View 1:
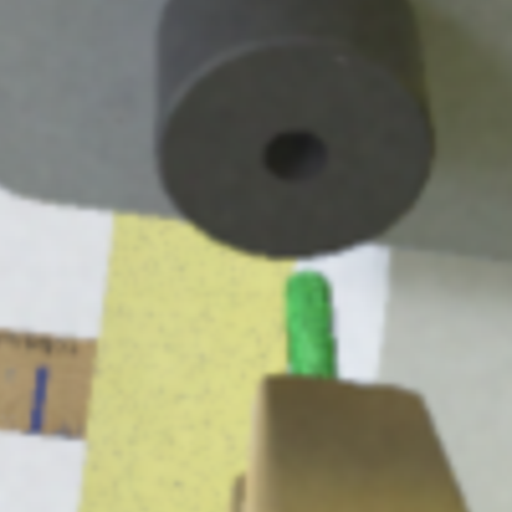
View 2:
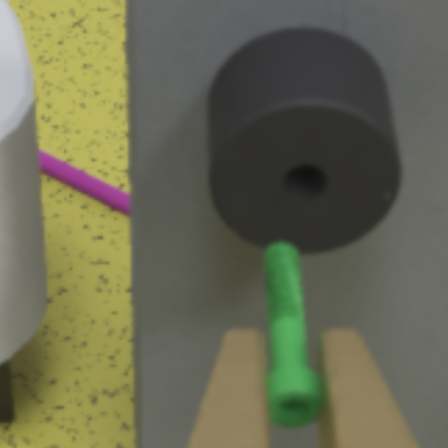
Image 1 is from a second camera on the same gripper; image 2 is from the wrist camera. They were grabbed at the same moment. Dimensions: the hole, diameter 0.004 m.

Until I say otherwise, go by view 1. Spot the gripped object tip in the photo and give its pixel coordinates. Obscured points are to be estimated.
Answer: (307, 287)
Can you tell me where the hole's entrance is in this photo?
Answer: (295, 156)
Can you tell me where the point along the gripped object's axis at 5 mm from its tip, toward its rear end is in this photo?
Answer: (311, 342)
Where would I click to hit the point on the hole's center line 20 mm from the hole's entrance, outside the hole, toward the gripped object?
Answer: (309, 370)
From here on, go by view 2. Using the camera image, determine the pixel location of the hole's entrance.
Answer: (305, 182)
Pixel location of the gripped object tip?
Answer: (281, 256)
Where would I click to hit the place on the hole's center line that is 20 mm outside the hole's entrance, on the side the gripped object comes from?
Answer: (320, 330)
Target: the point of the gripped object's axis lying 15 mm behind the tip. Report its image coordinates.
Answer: (290, 376)
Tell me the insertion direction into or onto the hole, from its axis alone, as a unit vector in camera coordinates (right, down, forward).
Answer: [0.00, -0.67, 0.74]
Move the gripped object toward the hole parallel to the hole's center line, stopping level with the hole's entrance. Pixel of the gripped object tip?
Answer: (276, 190)
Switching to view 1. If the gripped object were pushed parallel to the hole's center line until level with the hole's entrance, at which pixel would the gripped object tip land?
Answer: (300, 190)
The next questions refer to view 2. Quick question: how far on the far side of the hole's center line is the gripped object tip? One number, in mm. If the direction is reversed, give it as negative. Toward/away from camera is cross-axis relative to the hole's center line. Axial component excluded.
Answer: 1
